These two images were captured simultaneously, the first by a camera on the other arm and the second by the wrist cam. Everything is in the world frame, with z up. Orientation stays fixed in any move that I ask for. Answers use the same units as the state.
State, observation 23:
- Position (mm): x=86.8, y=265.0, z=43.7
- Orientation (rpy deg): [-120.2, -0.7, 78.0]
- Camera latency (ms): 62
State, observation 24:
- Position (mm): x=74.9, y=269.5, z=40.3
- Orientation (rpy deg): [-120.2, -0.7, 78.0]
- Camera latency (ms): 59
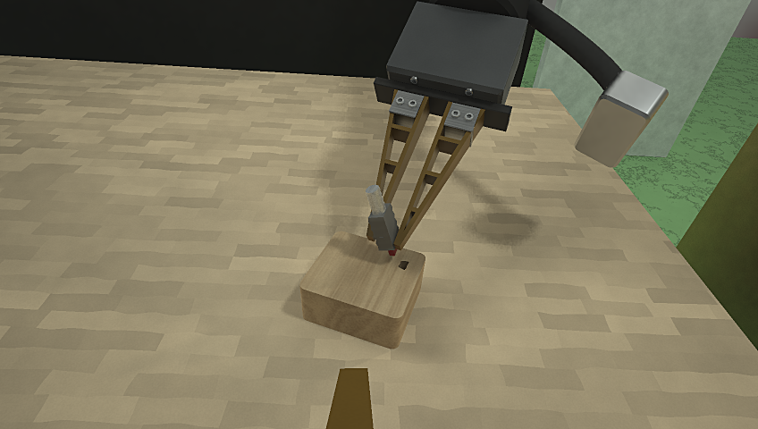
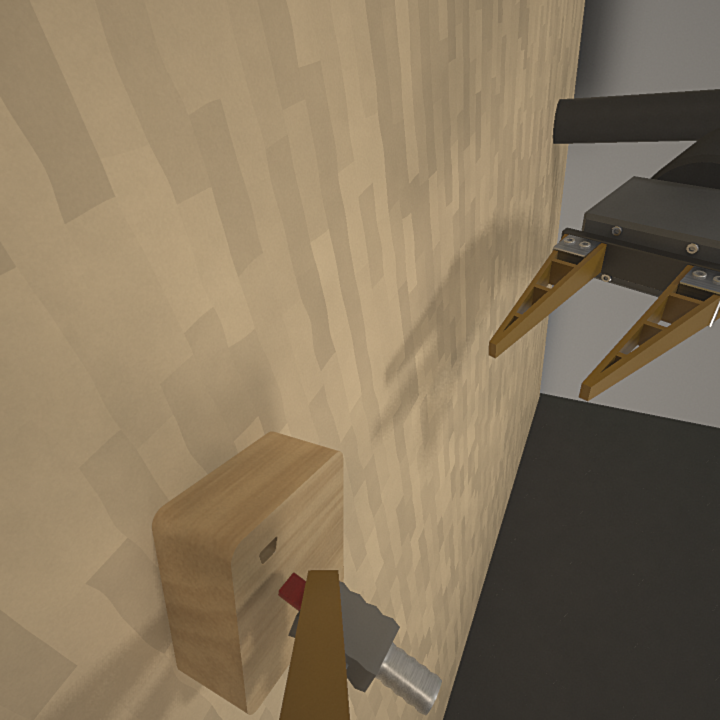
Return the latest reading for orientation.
[-120.2, -0.7, 78.0]
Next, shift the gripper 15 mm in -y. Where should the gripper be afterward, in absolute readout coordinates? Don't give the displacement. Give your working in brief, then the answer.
Now at x=74.9, y=269.5, z=40.3
Move by x=0.0, y=-15.0, z=0.0
x: 74.9 + 0.0 = 74.9
y: 269.5 - 15.0 = 254.5
z: 40.3 + 0.0 = 40.3
Answer: x=74.9, y=254.5, z=40.3
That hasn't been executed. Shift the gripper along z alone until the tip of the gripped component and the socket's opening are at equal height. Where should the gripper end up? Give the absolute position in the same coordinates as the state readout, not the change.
x=74.9, y=269.5, z=34.8
